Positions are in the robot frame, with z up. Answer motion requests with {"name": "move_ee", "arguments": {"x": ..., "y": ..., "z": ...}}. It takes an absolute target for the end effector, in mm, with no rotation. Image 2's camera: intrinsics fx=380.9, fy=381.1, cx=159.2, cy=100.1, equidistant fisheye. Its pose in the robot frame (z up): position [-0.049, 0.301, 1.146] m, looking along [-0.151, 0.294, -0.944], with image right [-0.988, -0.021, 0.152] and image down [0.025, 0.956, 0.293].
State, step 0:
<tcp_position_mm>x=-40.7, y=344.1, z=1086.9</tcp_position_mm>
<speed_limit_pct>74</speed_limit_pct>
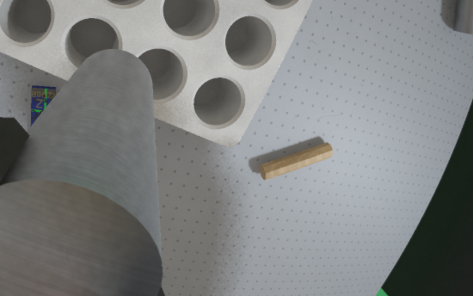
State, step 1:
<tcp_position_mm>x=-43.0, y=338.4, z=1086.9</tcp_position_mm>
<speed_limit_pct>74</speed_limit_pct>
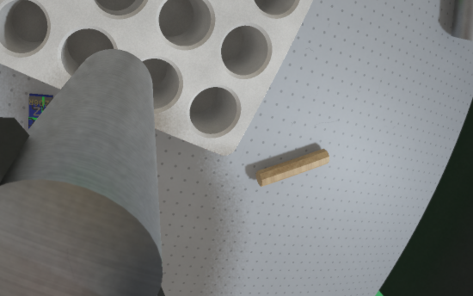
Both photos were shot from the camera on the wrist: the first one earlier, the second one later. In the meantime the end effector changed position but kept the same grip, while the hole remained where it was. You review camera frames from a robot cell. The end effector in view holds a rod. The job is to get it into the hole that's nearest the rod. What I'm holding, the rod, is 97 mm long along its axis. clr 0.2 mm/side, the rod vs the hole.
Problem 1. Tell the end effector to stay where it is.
{"name": "move_ee", "arguments": {"x": -43.0, "y": 338.4, "z": 1086.9}}
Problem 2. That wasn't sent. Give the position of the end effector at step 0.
x=-40.7, y=344.1, z=1086.9
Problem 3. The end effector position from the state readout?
x=-43.0, y=338.4, z=1086.9
